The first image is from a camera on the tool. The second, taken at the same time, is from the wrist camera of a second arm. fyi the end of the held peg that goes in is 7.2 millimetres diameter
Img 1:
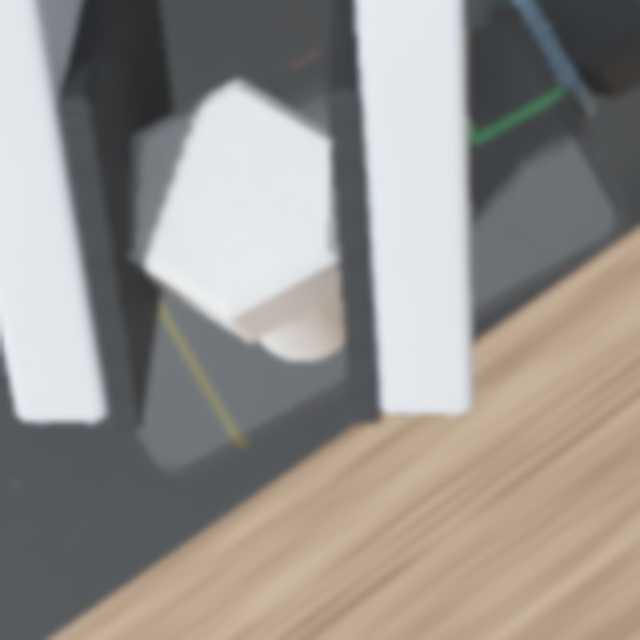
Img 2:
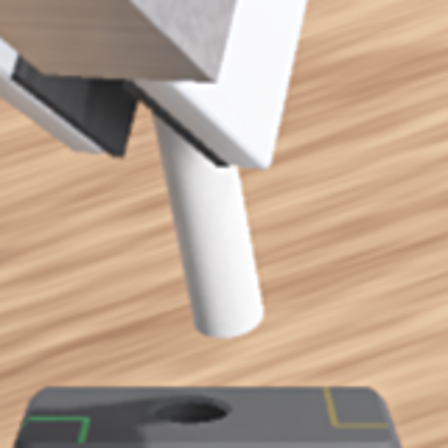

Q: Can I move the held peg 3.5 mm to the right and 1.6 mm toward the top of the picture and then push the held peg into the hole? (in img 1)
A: Not yet. Tilt the held peg's rear end 21° toward the bottom of the picture, pivoting on its tip. Then make that move, and guide it straight in.
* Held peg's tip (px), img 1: (304, 304)
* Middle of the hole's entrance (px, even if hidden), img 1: (363, 248)
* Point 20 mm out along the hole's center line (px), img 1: (350, 320)
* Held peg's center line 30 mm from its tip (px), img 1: (254, 228)
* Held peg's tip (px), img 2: (227, 316)
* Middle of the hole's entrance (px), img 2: (190, 409)
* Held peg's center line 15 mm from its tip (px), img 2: (203, 190)
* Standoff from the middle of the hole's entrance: 9.7 mm
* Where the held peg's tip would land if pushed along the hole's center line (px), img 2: (227, 410)
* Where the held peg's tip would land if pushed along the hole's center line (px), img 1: (314, 270)
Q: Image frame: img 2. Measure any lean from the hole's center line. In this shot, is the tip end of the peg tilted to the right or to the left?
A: It's tilted to the right.
